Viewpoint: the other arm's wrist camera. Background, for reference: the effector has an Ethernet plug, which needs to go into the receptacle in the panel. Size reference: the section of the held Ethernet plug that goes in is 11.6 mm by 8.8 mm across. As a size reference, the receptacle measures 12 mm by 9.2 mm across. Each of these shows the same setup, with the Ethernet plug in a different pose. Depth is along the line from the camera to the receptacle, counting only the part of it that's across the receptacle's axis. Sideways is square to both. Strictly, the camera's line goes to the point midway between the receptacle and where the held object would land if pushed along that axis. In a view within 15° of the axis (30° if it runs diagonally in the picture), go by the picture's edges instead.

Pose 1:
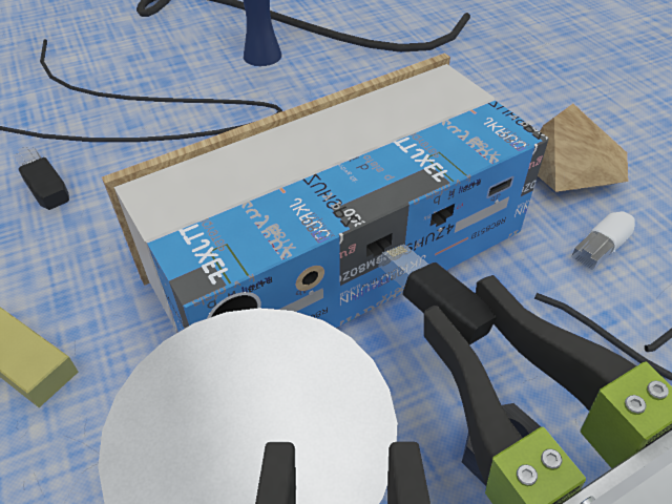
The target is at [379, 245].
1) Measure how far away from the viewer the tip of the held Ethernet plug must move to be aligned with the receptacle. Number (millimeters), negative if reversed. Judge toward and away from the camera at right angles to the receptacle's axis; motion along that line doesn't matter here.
1
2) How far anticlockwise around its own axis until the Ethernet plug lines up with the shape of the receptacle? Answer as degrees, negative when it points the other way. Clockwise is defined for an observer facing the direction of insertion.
14
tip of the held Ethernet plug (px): [391, 254]

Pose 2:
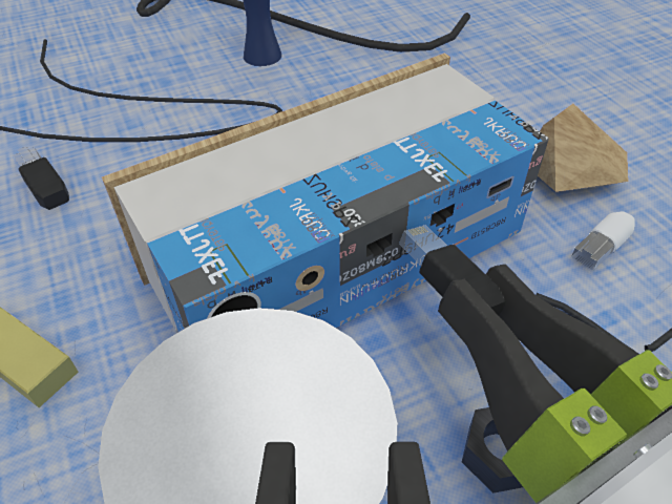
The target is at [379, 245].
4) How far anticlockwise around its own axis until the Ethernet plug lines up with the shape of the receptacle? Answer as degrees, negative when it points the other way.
14
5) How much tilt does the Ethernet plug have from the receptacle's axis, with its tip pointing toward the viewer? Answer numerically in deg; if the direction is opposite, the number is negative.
1
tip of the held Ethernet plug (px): [412, 233]

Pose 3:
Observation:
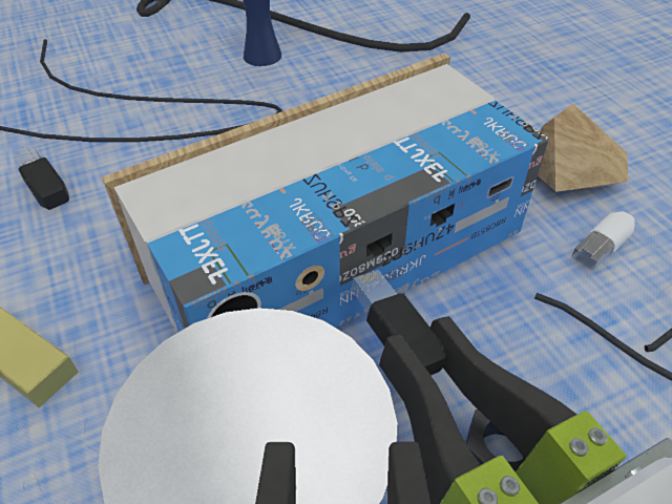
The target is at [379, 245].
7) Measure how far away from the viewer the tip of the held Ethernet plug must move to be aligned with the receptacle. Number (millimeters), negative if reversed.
-4
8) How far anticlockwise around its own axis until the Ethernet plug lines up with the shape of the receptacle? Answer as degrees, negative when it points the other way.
10
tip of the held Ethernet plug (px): [364, 279]

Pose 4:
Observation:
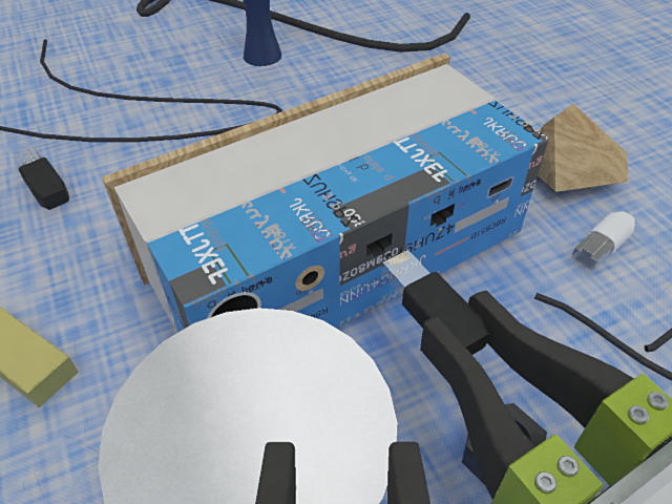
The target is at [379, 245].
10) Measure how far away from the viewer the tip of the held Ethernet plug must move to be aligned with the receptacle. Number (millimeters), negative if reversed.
0
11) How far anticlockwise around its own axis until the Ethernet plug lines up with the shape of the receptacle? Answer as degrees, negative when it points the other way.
0
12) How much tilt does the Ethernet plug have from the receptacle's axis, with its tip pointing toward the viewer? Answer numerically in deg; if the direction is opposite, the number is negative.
0
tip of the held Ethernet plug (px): [394, 261]

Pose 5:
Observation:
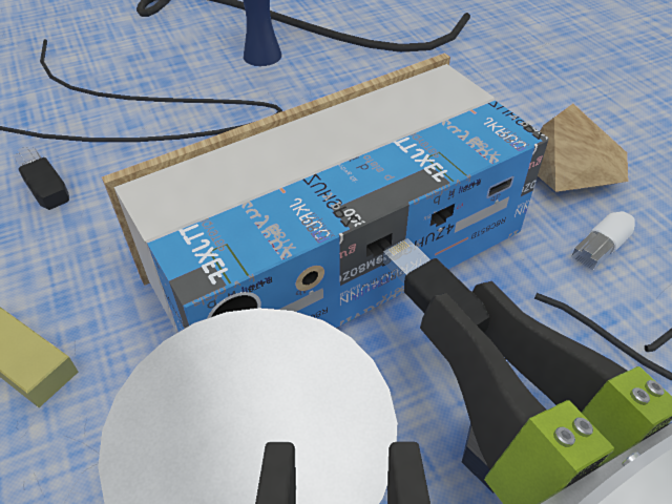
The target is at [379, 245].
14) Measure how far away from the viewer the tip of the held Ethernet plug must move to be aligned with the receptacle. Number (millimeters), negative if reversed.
-2
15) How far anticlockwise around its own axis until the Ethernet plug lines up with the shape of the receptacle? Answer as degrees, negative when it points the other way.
-3
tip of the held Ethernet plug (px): [395, 250]

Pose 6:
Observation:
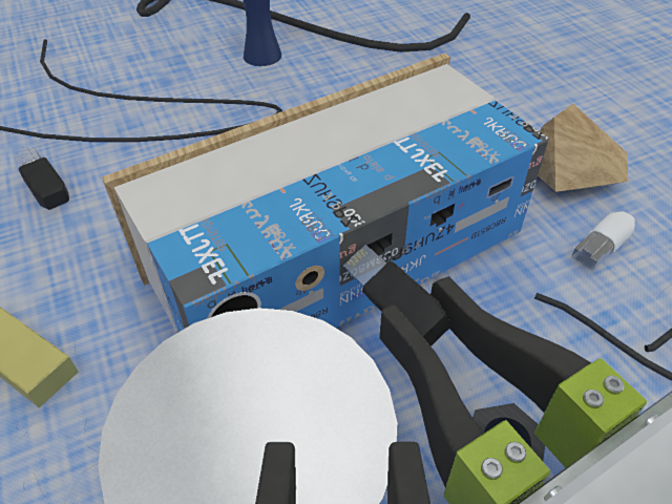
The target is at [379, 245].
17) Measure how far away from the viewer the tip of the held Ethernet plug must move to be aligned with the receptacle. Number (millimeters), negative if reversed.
5
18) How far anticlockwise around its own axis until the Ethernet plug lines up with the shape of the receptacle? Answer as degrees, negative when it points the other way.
-24
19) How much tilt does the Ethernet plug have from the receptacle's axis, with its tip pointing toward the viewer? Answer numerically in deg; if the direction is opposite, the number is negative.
-6
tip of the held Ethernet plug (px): [357, 258]

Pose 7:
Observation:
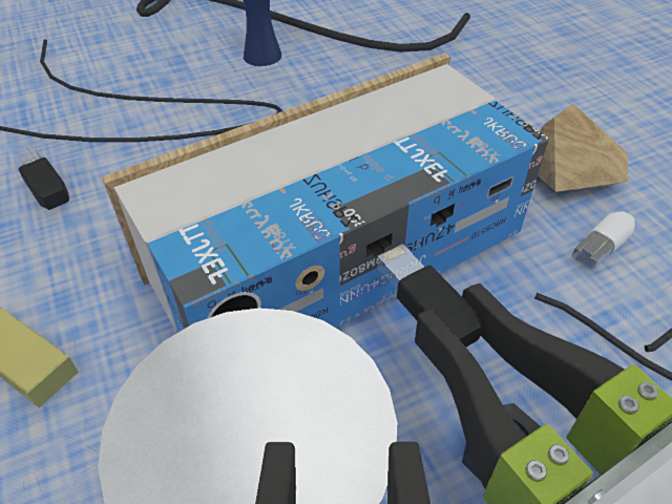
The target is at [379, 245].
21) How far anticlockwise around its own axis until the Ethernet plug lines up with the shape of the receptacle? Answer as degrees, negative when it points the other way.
0
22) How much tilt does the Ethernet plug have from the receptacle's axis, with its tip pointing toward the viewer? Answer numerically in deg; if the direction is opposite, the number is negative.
0
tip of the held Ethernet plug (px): [389, 255]

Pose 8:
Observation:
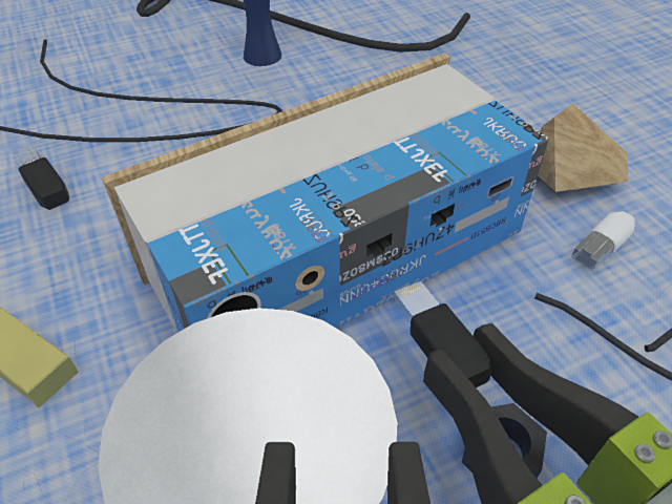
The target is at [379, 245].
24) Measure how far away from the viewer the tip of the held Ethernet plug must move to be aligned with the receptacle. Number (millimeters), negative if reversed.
-10
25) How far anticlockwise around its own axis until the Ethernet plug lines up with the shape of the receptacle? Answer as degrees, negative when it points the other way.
0
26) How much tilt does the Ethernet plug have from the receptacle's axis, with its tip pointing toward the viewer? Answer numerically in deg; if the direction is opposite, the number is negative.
-7
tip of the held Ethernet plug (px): [406, 291]
